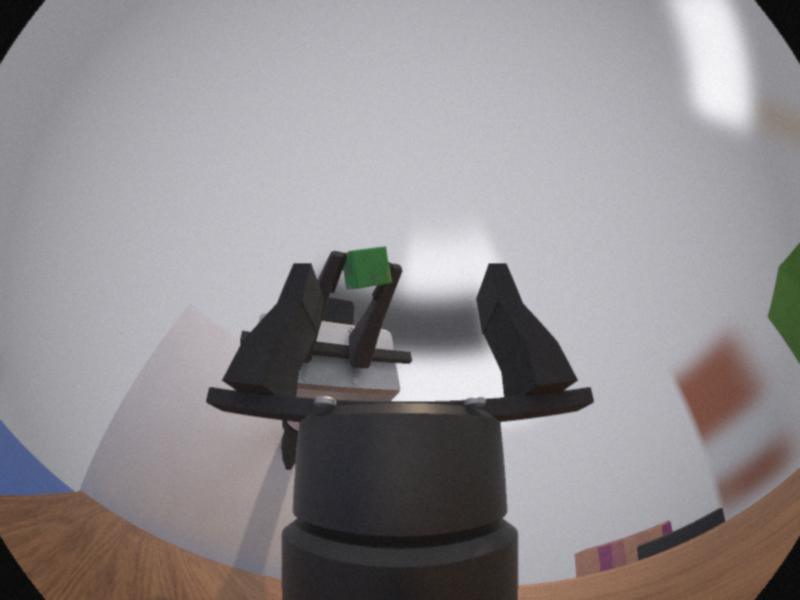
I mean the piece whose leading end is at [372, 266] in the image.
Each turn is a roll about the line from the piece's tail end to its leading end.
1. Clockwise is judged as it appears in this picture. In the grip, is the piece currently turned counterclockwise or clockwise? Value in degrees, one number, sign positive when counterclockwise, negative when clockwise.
+19.6

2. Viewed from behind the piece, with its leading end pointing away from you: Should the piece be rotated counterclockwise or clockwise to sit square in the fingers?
counterclockwise

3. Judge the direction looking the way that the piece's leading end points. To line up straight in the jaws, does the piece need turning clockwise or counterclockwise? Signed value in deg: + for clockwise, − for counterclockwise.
-19.6
